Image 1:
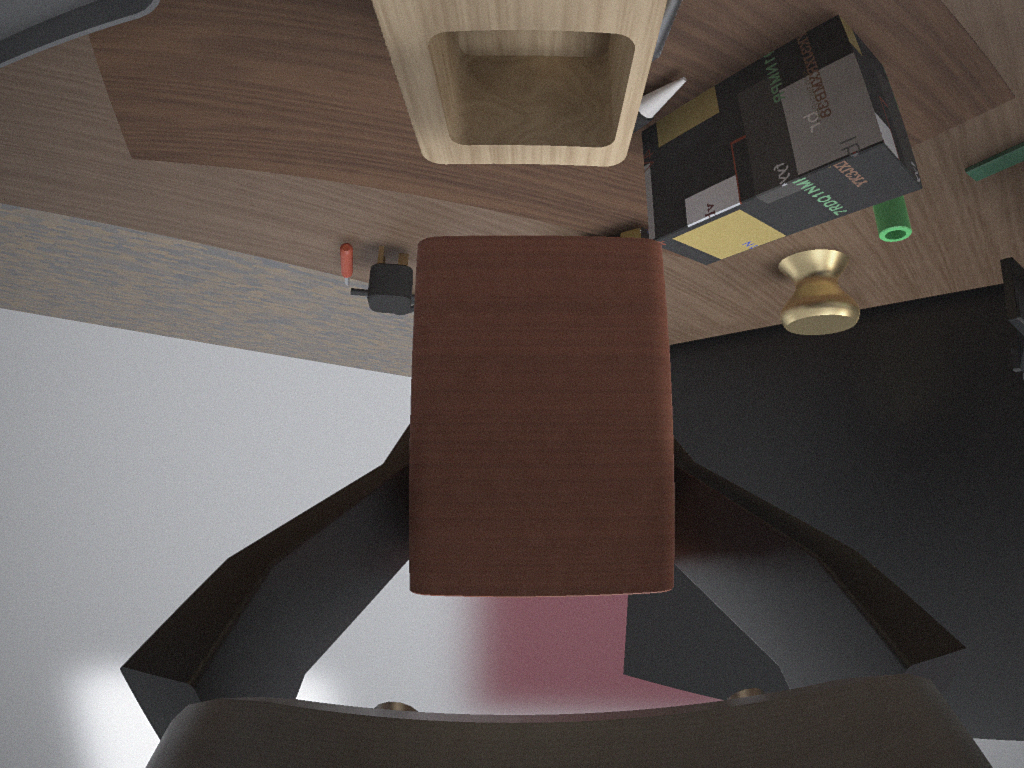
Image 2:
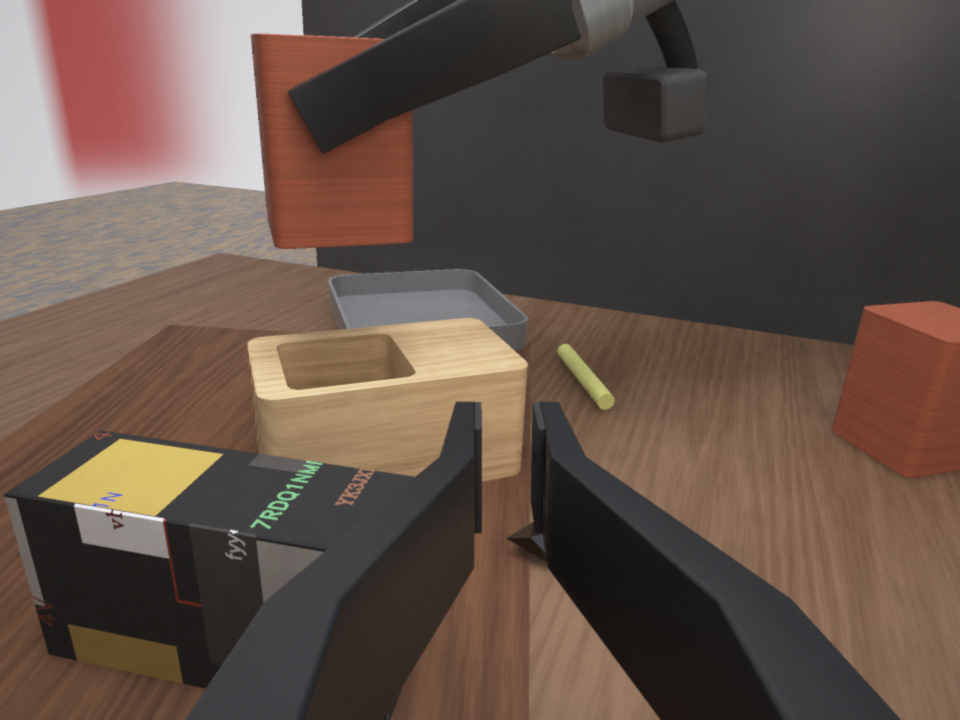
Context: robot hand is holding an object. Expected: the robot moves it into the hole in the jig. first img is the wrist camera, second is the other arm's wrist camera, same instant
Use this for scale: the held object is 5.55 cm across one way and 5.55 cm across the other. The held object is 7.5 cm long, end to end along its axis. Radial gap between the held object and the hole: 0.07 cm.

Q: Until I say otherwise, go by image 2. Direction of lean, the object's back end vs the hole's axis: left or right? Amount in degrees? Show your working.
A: Leading end at (337, 229)
50 mm back along its center line: (331, 106)
If it were straight, that would be at (331, 106)
The difference has a component of 0.3 px left
At about 2.54 px/mm, that's 0.3 / 2.54 = 0.1 mm
Its back end leans asin(0.1 / 50) = 0° that way
So: 0 degrees
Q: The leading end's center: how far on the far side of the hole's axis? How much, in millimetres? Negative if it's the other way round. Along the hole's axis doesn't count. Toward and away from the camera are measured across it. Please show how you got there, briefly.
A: Image 2: leading end at (337, 229), hole at (343, 359)
Image 1: leading end at (536, 279), hole at (531, 94)
Let g be the gap along the axis, d the offset away from image 2's camera, and s the offset to the right in image 2
s ≈ -0.2 mm
In image 2 it looks 56.1 mm out along the axis: 0.92 g + 0.38 d = 56.1
In image 1 it looks 2.5 mm across the axis (right is positive): -0.99 d + 0.15 s = 2.5
Solving: g = 62.0 mm, d = -2.6 mm
So: -2.6
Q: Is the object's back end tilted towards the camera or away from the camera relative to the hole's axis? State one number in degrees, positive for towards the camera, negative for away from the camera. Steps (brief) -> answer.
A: If it were straight, the object would be seen about 78° from end-on
It's seen about 76° from end-on
Its back end leans 78 - 76 = 2° towards the camera, so its leading end points away from the camera
So: 2
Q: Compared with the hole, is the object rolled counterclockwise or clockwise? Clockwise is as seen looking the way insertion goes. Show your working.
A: Across its leading end, its midline runs from (270, 232) to (400, 226)
Matched to the hole, that would run from (270, 232) to (399, 226)
So it's rolled about 2° clockwise
So: Clockwise
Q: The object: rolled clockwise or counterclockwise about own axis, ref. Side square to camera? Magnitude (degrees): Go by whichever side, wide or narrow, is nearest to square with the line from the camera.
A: 8 degrees counterclockwise
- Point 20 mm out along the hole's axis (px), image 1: (530, 146)
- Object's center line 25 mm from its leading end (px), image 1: (537, 372)
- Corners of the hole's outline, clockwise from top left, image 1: (424, 32), (638, 35), (613, 148), (451, 145)
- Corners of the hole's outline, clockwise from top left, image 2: (275, 343), (388, 332), (418, 375), (288, 391)
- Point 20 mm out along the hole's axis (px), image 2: (341, 318)
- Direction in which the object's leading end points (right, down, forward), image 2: [-0.04, 0.91, 0.42]
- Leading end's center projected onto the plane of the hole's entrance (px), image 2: (343, 361)
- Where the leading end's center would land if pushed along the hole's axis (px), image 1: (539, 96)
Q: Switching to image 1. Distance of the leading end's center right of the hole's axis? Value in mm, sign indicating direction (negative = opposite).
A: 2.5
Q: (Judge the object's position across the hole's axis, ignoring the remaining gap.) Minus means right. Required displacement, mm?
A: 2.5 mm
